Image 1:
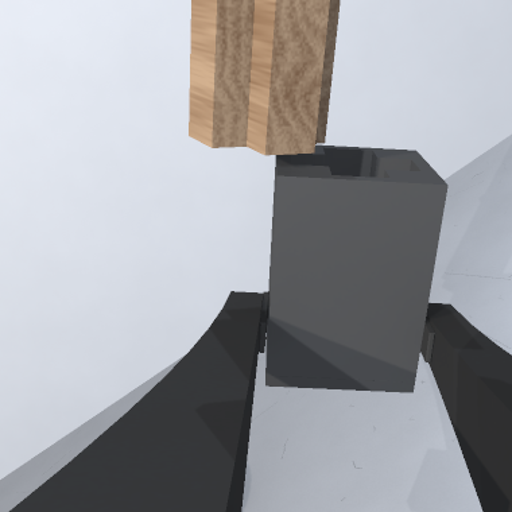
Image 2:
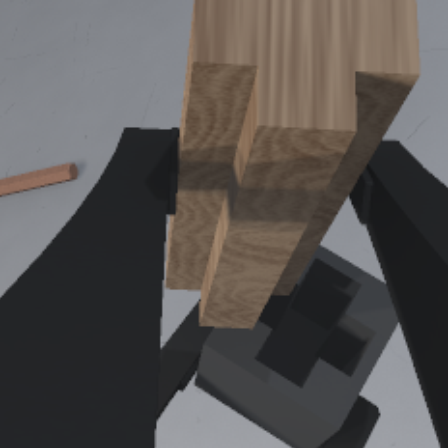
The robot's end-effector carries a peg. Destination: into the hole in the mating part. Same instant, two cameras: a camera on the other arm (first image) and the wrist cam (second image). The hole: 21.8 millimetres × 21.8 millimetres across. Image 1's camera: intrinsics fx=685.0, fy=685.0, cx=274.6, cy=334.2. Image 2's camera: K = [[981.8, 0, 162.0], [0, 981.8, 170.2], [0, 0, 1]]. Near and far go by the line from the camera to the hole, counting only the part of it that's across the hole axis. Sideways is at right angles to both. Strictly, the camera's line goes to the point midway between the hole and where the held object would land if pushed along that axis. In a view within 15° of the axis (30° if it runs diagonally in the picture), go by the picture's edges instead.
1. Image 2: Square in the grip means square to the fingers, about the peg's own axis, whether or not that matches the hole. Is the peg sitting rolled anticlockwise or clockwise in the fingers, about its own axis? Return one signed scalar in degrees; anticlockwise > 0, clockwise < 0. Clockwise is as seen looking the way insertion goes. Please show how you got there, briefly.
Across its tip, its midline runs from (166, 263) to (288, 270)
Square in the fingers, that would run from (166, 263) to (288, 270)
So it's rolled about 0°
Final answer: 0
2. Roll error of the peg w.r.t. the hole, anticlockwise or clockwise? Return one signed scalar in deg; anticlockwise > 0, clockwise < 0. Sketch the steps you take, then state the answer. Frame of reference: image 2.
Across its tip, its midline runs from (166, 263) to (288, 270)
Matched to the hole, that would run from (175, 234) to (280, 299)
So it's rolled about 30° anticlockwise
Final answer: 30
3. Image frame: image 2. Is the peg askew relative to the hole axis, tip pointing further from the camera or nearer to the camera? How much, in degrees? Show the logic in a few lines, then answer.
Tip at (227, 266)
50 mm back along its center line: (262, 159)
If it were straight, that would be at (257, 151)
The difference has a component of 5.3 px nearer to the camera
At about 7.08 px/mm, that's 5.3 / 7.08 = 0.7 mm
Its back end leans asin(0.7 / 50) = 1° that way, so its tip points further from the camera
Final answer: 1° further
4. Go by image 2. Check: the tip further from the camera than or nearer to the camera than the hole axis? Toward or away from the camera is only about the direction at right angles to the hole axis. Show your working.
Image 2: tip at (227, 266), hole at (308, 321)
Image 1: tip at (257, 139), hole at (353, 161)
Let g be the gap along the axis, d the offset away from image 2's camera, and s the offset to the right in image 2
s ≈ -16.7 mm
In image 2 it looks 0.4 mm out along the axis: 0.29 g + 0.94 d + 0.16 s = 0.4
In image 1 it looks 2.3 mm out along the axis: 0.98 g + 0.2 d + 0.05 s = 2.3
Solving: g = 2.7 mm, d = 2.4 mm
Final answer: Further
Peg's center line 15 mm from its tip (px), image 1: (263, 45)
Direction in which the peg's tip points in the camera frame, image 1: [-0.08, 0.89, 0.45]
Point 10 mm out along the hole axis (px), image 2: (318, 306)
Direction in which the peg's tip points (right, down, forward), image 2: [-0.03, 0.37, 0.93]
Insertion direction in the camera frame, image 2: [-0.02, 0.39, 0.92]
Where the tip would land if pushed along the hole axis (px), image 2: (226, 271)
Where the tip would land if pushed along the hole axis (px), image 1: (257, 156)
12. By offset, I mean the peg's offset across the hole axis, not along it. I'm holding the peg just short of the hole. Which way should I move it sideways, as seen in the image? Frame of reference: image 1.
Right.
